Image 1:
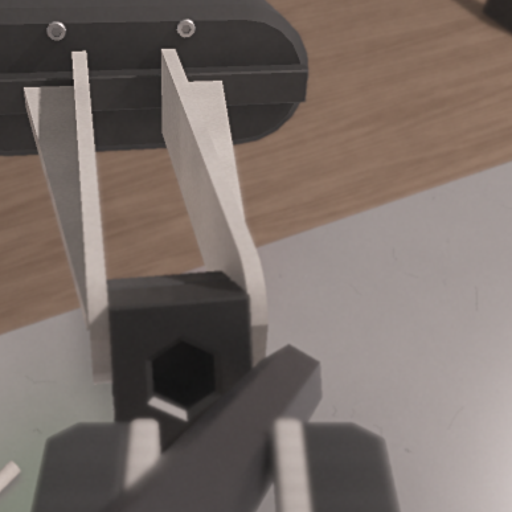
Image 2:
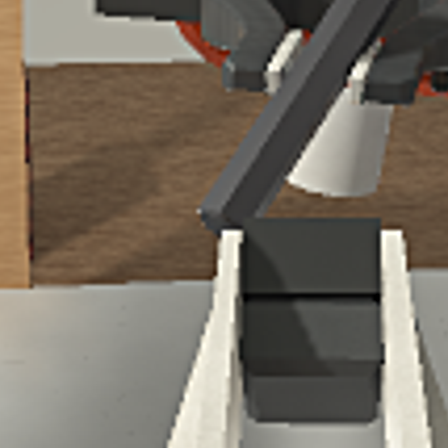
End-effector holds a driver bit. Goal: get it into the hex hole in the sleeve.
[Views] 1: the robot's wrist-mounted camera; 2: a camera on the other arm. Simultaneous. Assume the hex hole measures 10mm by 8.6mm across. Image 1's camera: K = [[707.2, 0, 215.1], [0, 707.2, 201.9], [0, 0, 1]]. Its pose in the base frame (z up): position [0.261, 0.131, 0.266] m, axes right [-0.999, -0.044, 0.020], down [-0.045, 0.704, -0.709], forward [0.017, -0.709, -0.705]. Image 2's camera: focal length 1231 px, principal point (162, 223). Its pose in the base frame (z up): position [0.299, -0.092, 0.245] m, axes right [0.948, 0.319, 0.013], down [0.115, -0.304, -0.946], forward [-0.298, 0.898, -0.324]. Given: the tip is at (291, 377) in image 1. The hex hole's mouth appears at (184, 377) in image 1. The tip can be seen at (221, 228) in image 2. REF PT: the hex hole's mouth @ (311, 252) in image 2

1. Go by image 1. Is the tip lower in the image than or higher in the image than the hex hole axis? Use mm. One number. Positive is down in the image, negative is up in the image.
-0.6
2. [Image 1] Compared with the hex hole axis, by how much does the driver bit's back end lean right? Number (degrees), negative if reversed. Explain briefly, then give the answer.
Tip at (291, 377)
30 mm back along its center line: (221, 466)
If it were straight, that would be at (382, 478)
The difference has a component of 150.1 px left
At about 10.5 px/mm, that's 150.1 / 10.5 = 14.3 mm
Its back end leans asin(14.3 / 30) = 28° that way, so its tip points right
=> -28
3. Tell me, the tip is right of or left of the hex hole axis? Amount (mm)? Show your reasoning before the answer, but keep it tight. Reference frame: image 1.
Tip at (291, 377), hex hole at (184, 377)
Gap along the axis ≈ 4.2 mm
Pushed straight in, it lands at (283, 368)
Its miss has a component of 98.7 px right
Scale that way ≈ 7.15 px/mm
Offset = 98.7 / 7.15 = 13.8 mm
=> 13.8 mm right
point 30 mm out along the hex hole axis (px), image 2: (311, 90)
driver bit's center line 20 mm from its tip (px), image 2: (284, 130)
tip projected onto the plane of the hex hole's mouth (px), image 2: (219, 252)
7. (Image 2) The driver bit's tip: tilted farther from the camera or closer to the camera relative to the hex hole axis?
farther
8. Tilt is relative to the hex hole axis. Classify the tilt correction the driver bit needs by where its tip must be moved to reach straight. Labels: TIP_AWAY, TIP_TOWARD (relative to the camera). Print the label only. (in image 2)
TIP_TOWARD
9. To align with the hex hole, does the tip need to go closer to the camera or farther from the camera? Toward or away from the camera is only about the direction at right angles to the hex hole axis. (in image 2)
closer
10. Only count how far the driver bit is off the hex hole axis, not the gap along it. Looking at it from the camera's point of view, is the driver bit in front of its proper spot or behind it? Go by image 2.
behind
